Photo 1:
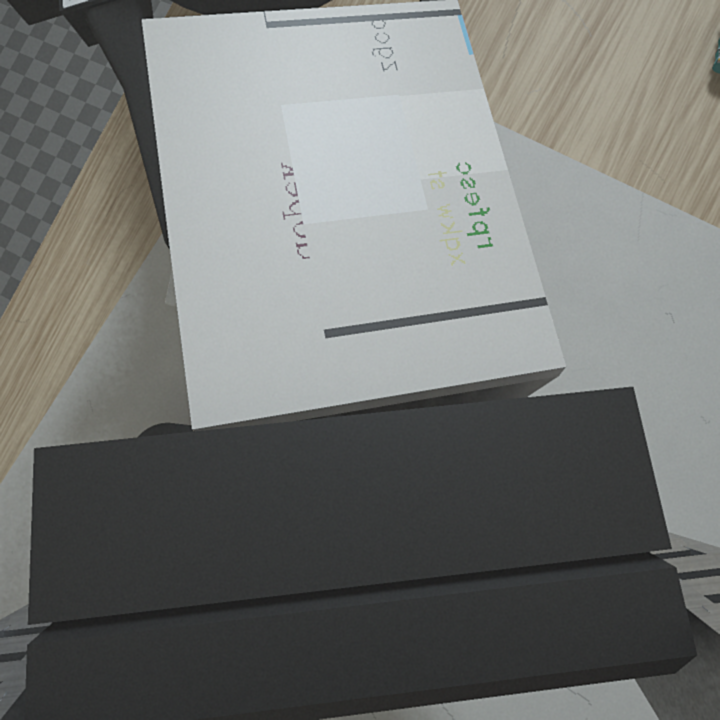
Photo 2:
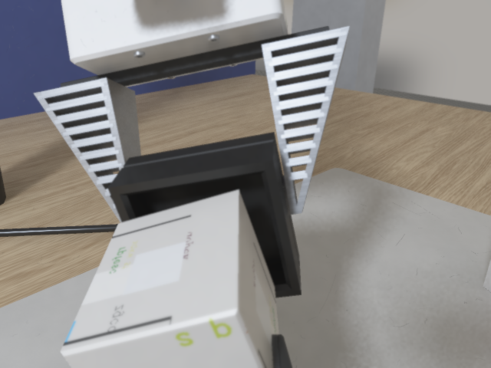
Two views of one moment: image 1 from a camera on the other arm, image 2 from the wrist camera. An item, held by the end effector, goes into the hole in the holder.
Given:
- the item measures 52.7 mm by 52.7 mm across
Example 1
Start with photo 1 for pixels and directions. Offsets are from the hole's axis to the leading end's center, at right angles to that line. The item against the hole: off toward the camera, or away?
away
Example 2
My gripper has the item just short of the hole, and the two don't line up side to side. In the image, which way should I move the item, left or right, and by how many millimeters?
Left, 4.6 mm
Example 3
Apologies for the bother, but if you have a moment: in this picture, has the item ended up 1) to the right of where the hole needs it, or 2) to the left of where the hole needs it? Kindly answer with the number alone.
1
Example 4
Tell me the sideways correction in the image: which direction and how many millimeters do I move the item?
Left, 4.6 mm
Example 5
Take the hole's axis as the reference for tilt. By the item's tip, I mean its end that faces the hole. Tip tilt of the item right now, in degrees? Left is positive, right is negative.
-5°
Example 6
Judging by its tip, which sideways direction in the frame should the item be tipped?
Left
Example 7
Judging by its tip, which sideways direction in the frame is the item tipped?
Right
